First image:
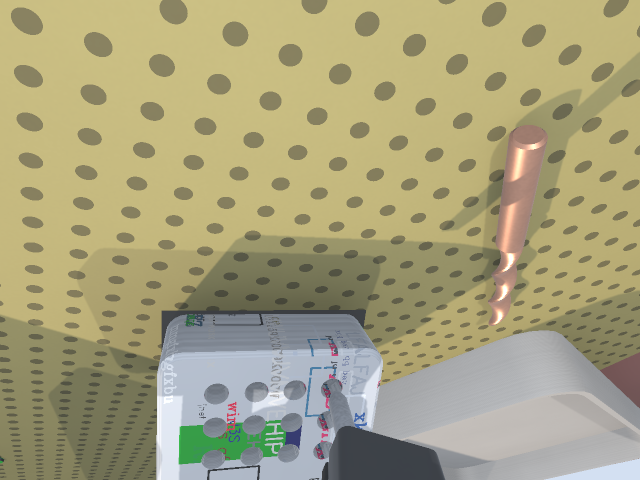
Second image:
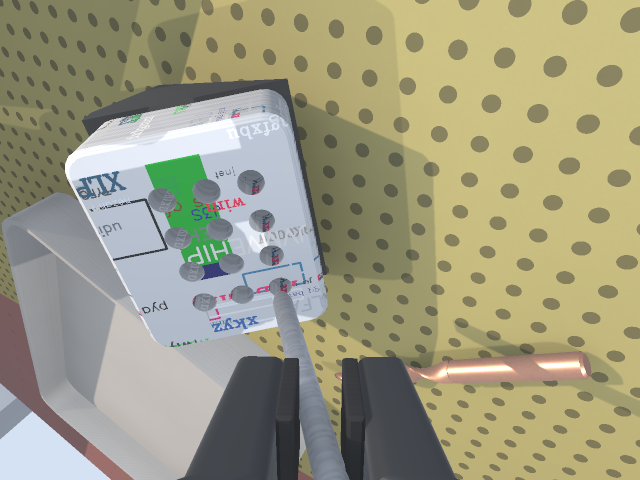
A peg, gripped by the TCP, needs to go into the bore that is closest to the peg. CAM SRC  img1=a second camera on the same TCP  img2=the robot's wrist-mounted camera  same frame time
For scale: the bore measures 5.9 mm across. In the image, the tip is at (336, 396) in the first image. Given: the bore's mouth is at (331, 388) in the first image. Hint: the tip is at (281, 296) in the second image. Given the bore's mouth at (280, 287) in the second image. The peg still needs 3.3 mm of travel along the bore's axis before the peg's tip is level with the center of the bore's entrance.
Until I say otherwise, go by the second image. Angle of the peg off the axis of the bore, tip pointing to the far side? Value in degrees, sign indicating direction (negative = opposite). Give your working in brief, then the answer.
If it were straight, the peg would be seen about 39° from end-on
It's seen about 30° from end-on
Its rear end leans 39 - 30 = 9° to the near side, so its tip points to the far side
Final answer: 9

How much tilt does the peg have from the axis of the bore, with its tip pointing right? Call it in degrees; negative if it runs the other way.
-6
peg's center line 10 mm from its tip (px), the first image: (342, 418)
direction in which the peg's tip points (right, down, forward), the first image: [-0.09, -0.14, 0.99]
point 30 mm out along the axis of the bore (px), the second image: (284, 383)
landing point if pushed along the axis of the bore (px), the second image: (280, 288)
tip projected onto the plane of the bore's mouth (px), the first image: (333, 388)
